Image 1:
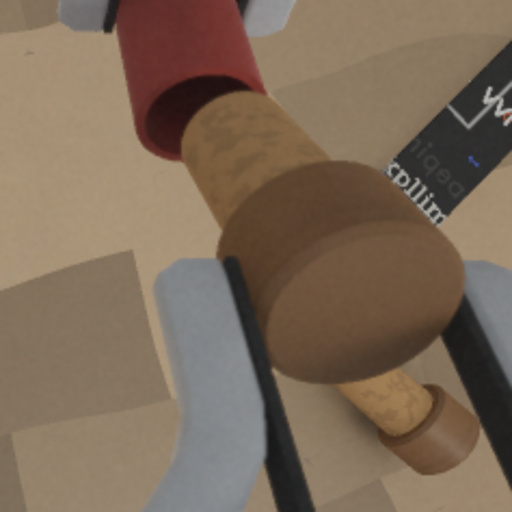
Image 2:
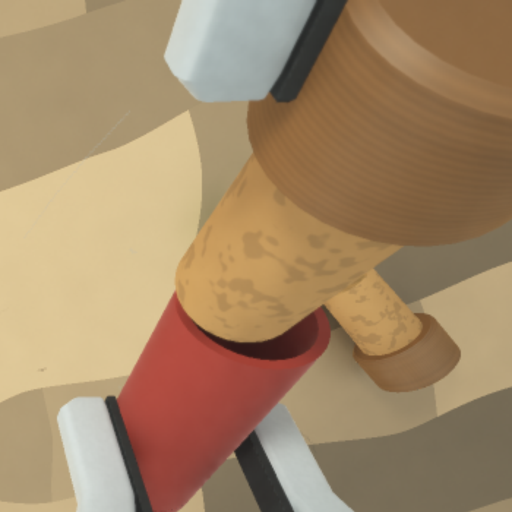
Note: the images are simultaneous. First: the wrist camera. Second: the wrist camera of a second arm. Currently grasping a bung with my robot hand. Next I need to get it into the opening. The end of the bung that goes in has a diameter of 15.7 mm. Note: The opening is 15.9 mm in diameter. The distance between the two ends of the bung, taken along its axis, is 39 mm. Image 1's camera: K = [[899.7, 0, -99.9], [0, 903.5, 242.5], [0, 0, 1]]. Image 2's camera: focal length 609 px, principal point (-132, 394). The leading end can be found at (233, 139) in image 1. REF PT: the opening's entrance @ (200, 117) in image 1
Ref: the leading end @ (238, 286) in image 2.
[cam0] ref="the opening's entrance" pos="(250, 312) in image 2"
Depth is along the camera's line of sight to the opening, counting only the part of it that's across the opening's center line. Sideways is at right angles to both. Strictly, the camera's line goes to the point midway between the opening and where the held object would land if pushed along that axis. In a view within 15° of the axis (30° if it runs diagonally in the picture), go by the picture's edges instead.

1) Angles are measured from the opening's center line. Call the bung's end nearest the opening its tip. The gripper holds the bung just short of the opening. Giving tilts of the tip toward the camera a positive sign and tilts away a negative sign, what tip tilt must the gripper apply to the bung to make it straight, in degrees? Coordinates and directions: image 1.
+13°
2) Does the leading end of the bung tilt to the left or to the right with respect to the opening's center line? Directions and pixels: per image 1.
Left
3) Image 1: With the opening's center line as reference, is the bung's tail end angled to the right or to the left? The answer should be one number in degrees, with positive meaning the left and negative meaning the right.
-11
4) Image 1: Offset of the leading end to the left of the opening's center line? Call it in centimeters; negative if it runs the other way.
-0.34
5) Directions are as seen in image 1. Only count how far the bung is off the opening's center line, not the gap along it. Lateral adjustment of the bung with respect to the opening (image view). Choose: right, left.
Left
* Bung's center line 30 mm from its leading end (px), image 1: (325, 263)
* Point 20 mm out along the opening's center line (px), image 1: (228, 222)
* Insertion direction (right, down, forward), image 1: [0.03, -0.77, 0.63]
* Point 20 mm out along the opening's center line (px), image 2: (346, 175)
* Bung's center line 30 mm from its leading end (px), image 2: (428, 90)
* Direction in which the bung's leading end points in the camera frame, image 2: [0.09, 0.33, 0.94]
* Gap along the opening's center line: 0.47 cm
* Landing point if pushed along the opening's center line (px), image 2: (221, 313)
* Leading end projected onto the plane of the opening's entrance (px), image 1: (227, 116)
